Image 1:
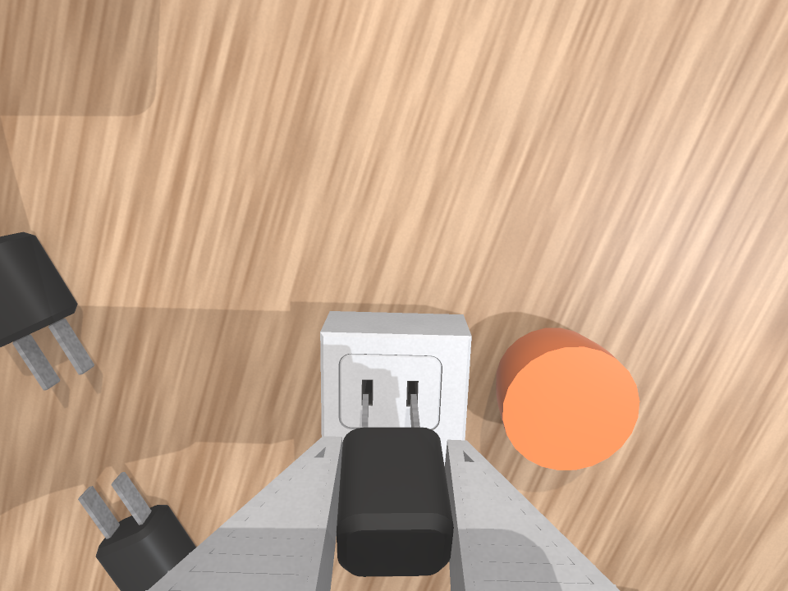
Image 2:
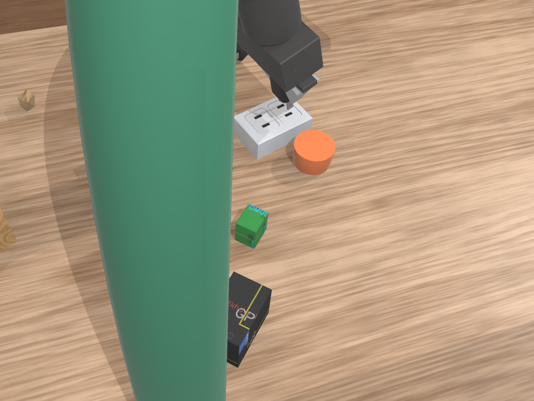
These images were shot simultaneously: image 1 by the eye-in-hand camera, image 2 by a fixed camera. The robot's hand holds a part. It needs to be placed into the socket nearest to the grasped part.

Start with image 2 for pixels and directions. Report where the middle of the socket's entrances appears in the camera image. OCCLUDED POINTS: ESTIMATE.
(284, 110)
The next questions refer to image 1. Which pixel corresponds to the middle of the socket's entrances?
(389, 393)
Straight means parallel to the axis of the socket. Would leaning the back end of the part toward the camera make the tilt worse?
No
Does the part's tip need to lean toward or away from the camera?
It needs to lean away from the camera.
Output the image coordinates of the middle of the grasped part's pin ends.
(389, 402)
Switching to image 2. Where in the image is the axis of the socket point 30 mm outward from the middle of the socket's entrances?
(287, 86)
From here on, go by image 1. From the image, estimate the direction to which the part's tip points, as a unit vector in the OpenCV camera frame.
[-0.03, -0.48, 0.88]
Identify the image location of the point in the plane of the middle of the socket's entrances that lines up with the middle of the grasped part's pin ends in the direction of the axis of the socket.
(390, 389)
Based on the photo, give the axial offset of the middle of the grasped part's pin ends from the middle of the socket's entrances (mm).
7.9
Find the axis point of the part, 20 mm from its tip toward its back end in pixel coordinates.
(391, 458)
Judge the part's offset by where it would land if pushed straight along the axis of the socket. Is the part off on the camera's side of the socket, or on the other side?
the camera's side
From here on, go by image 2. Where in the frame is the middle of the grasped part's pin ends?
(286, 103)
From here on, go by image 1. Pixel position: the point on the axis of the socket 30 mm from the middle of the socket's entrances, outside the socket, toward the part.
(386, 450)
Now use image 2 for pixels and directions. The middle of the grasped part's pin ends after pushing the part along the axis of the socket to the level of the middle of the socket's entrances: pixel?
(285, 109)
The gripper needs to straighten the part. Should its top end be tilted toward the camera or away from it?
away
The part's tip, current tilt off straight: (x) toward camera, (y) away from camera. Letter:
y
